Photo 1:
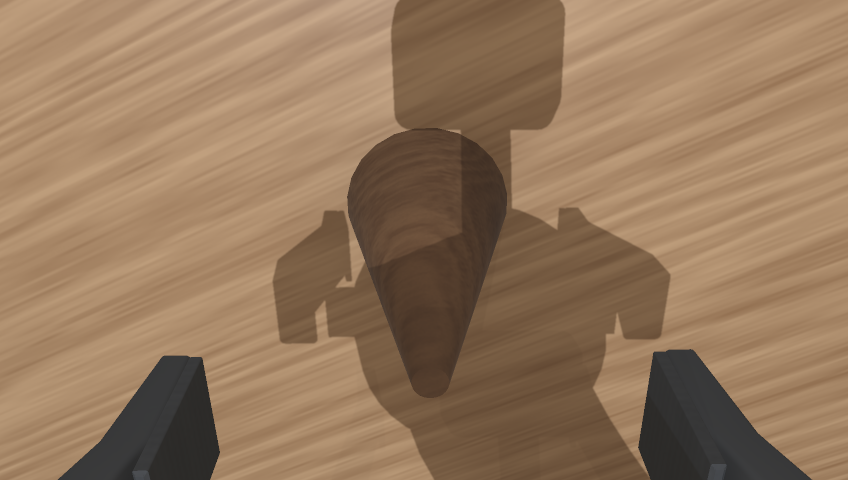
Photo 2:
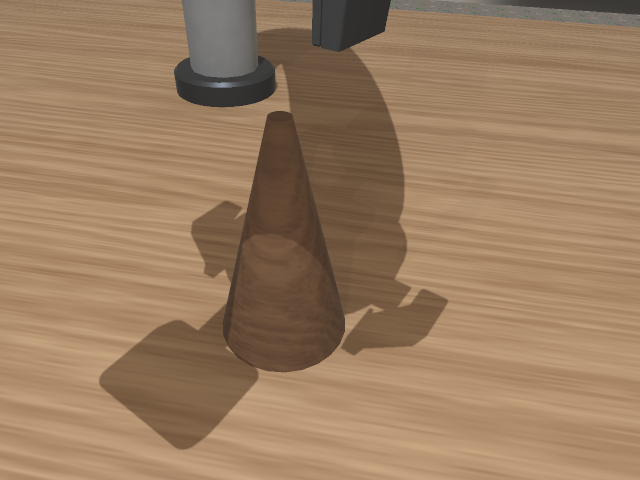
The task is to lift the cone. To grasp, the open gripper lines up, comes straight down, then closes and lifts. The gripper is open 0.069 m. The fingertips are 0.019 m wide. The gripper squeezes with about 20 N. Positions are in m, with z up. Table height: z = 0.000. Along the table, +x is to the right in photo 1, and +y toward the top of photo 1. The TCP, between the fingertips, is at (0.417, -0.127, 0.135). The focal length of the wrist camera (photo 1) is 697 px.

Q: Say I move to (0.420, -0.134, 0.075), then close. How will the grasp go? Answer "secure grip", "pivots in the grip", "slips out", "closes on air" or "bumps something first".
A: slips out

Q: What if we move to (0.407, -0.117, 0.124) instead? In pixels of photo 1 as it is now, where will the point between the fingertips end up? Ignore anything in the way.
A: (370, 313)

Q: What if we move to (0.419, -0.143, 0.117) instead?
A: (440, 404)

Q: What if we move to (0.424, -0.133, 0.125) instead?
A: (466, 391)
